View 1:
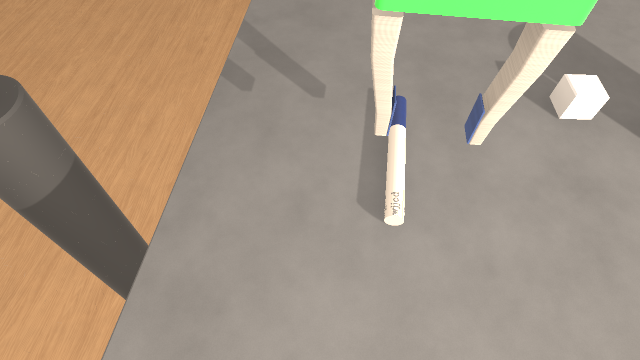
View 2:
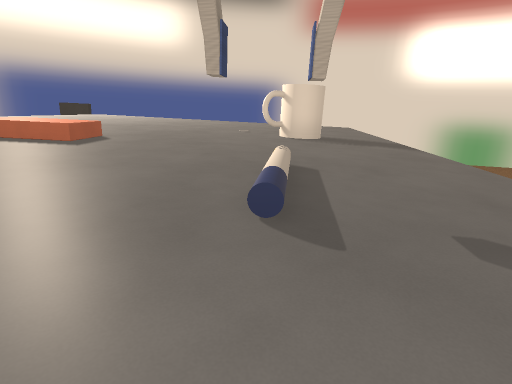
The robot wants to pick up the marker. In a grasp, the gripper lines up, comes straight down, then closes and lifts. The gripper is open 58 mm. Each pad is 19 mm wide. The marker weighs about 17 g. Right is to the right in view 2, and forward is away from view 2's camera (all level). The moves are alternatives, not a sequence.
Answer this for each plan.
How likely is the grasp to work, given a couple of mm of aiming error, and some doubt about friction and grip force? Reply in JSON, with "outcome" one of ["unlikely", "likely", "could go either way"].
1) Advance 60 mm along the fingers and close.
{"outcome": "likely"}
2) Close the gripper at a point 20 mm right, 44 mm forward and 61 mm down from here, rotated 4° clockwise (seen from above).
{"outcome": "likely"}
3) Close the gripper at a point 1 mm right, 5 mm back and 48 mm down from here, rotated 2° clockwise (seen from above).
{"outcome": "unlikely"}
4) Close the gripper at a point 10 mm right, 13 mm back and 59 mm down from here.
{"outcome": "likely"}
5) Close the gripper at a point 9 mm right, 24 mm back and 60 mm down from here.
{"outcome": "likely"}
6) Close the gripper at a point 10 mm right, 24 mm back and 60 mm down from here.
{"outcome": "likely"}
